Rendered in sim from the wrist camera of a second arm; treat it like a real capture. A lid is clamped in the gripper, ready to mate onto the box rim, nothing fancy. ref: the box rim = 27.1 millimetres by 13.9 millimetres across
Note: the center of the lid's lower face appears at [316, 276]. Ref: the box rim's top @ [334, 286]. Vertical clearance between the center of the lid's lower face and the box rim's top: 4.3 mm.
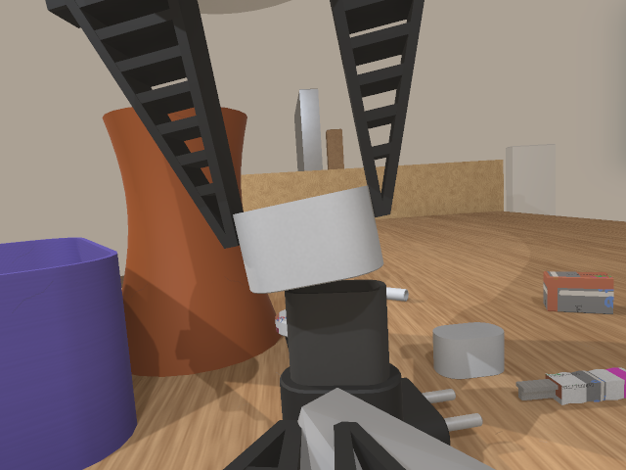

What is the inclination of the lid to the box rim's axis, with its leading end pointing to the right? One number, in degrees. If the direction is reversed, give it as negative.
+9

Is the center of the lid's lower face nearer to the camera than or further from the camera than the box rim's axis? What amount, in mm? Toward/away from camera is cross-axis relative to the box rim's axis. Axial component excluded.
6.5 mm nearer

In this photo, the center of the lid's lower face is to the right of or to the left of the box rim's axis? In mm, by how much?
4.5 mm left

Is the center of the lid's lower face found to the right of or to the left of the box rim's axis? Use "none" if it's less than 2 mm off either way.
Left

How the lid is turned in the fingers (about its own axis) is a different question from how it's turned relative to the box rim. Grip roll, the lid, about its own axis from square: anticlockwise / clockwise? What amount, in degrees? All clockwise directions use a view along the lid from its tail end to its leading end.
1 degree clockwise

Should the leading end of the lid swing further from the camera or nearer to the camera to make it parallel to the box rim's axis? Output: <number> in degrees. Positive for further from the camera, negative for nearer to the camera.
+1

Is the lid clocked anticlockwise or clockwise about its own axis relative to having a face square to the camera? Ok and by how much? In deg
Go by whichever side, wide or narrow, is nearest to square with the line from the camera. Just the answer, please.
9 degrees clockwise
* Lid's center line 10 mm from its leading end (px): [308, 237]
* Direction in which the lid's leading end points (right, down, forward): [0.21, 0.97, 0.08]
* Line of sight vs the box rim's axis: 76 degrees
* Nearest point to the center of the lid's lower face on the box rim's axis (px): [333, 270]
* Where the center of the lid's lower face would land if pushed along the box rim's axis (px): [317, 293]
